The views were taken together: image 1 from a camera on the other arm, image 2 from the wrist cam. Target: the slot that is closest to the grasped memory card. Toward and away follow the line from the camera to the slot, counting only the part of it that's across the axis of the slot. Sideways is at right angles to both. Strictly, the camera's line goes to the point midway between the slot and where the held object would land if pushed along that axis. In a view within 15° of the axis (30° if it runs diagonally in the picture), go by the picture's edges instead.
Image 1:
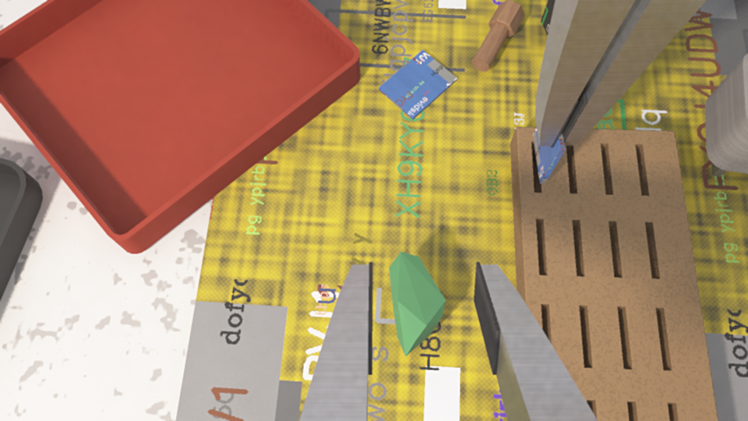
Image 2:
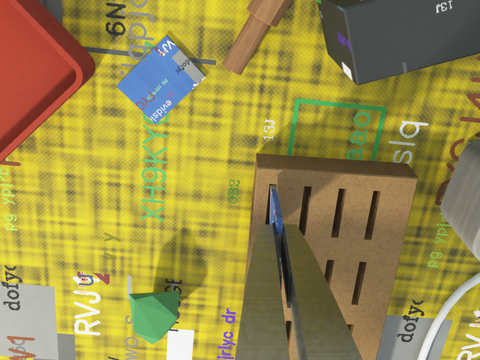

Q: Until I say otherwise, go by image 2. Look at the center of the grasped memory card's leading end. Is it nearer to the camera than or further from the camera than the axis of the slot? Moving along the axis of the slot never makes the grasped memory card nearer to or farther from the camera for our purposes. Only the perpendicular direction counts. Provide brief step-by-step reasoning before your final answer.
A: Image 2: leading end at [272, 209], slot at [270, 209]
Image 1: leading end at [538, 159], slot at [536, 166]
Let g be the gap along the axis, d the offset away from image 2's camera, and s the offset to the right in image 2
s ≈ 0.7 mm
In image 2 it looks 0.2 mm out along the axis: 0.46 g + 0.89 d = 0.2
In image 1 it looks 3.4 mm out along the axis: 0.47 g - 0.68 d + 0.56 s = 3.4
Solving: g = 3.8 mm, d = -1.8 mm
=> nearer
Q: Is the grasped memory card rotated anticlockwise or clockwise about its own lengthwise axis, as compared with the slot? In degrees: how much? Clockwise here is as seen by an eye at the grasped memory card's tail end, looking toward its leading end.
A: anticlockwise, 4°
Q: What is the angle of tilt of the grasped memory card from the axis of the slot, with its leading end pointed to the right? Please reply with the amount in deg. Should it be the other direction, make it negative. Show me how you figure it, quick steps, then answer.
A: Leading end at [272, 209]
30 mm back along its center line: [278, 243]
If it were straight, that would be at [276, 244]
The difference has a component of 2.1 px to the right
At about 2.55 px/mm, that's 2.1 / 2.55 = 0.8 mm
Its tail end leans asin(0.8 / 30) = 2° that way, so its leading end points to the left
=> -2
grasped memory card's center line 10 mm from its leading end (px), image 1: [544, 148]
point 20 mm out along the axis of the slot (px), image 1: [546, 146]
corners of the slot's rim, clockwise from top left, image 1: [531, 141], [538, 141], [541, 192], [534, 192]
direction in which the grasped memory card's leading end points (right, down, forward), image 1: [-0.02, 0.39, 0.92]
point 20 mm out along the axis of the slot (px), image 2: [273, 231]
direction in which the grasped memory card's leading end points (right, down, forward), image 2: [-0.02, -0.38, 0.92]
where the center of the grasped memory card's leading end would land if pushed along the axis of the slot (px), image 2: [271, 205]
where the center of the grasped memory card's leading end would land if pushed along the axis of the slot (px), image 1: [536, 162]
